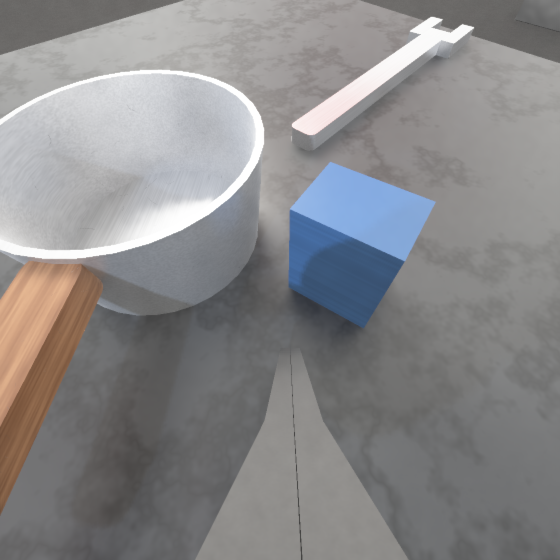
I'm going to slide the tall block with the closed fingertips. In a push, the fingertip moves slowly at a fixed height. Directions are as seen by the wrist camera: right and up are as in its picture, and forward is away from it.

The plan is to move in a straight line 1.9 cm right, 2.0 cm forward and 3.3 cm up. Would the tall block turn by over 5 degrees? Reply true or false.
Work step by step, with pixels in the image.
The push goes from [290, 357] to [323, 287].
In the image, it goes mostly up.
The center of mass is at [348, 252]. Projected to the push's height, it's at [340, 277].
The push's line passes left of the center of mass.
Pushing up, left of the center of mass, turns it clockwise.
Answer: true
